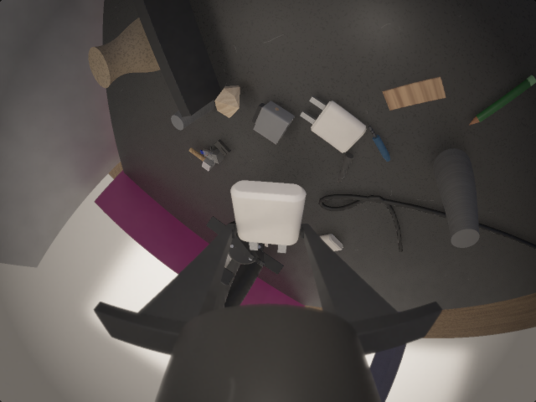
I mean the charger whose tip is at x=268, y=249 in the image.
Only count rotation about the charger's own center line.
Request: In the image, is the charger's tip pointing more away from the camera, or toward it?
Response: Away

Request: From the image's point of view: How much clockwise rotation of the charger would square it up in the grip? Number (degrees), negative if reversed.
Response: -7

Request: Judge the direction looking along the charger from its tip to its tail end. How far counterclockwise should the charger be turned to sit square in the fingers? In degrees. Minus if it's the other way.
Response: -7
